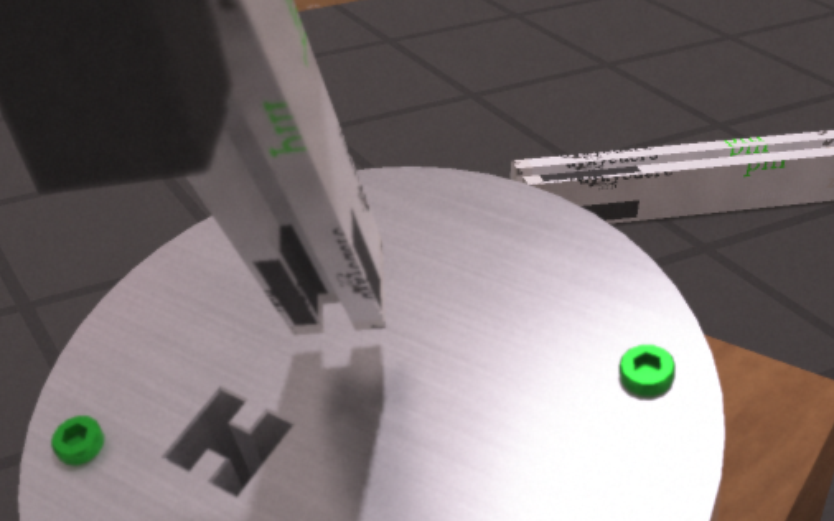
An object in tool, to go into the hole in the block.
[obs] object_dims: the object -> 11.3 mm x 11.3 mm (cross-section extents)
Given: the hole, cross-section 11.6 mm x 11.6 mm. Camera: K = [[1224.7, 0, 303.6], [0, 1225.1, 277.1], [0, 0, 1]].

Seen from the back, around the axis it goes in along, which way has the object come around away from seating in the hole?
Counterclockwise
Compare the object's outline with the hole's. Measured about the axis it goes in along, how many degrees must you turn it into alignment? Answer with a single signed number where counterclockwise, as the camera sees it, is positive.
-32 degrees
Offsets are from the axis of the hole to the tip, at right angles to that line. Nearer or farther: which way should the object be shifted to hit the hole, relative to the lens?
Nearer
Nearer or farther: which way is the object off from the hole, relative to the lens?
Farther
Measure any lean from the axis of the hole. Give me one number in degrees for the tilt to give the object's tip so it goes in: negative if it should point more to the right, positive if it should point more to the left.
+6°
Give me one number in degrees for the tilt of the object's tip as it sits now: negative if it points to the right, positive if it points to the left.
-6°
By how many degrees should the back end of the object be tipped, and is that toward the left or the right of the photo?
6°, toward the right.
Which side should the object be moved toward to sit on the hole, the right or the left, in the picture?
left
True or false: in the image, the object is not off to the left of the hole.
True
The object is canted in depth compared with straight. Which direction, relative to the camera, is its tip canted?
Away from the camera
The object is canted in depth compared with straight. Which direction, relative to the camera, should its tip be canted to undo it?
Toward the camera
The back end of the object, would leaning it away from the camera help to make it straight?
Yes
